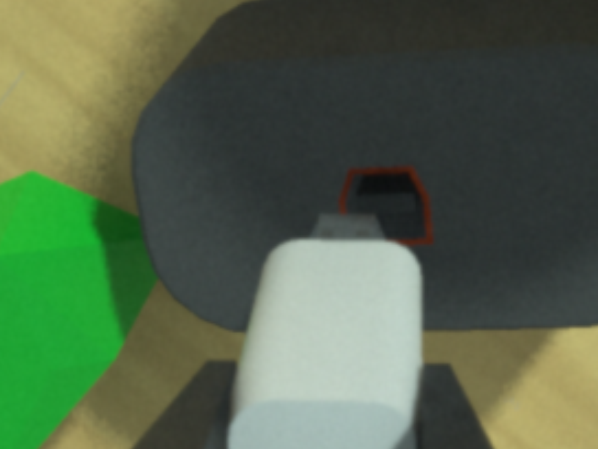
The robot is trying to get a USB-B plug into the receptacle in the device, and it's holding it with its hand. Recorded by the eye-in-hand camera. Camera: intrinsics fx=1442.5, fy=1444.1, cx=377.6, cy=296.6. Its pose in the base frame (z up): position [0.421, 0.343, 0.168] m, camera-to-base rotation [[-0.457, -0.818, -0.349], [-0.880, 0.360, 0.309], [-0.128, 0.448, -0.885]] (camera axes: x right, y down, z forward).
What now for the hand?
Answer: Swing the USB-B plug's tail end 5 degrees to the left and 5 degrees away from the viewer, pivoting on its tip. Roll it 5 degrees anticlockwise, as seen from its tail end. Shift the USB-B plug 2.3 mm to the right and 2.2 mm toward the viewer. Then guide it straight in.
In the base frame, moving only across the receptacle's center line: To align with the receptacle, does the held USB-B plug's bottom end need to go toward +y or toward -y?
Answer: -y
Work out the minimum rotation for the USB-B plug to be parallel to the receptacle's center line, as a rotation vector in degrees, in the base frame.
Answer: [-7, 0, 0]
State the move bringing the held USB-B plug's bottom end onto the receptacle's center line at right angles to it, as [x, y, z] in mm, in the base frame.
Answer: [-0.1, -3.2, 0.0]
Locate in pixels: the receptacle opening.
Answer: (384, 206)
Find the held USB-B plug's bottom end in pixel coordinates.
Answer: (347, 246)
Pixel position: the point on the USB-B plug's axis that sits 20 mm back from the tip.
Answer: (338, 327)
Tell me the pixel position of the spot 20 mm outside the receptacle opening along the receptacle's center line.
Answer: (358, 290)
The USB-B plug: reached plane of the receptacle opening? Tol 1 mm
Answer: No
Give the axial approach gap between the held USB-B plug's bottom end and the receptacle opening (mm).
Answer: 7.6
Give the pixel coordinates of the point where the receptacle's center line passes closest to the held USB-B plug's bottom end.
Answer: (375, 236)
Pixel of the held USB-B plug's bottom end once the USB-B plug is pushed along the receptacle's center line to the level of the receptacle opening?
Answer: (358, 217)
